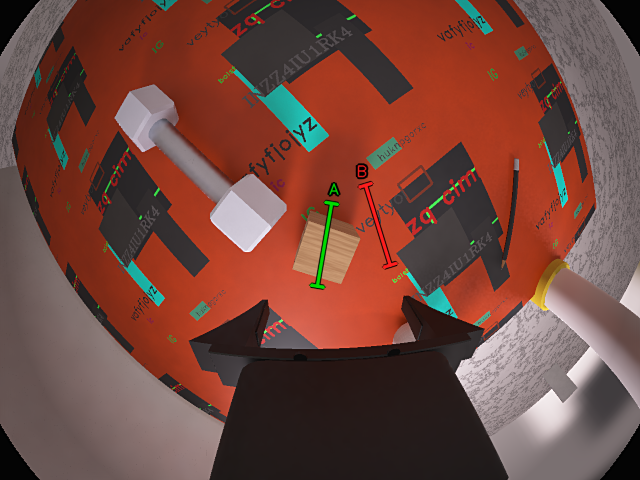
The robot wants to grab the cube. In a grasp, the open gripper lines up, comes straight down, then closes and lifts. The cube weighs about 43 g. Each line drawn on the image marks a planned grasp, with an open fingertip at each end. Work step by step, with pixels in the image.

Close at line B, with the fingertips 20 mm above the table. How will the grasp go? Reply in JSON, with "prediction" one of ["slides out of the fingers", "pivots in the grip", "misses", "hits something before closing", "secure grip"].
Open fingertips: [365, 185] and [390, 265]
Way in: clear.
Between the pads: nothing. They close 15 mm to the side of it.
Answer: {"prediction": "misses"}
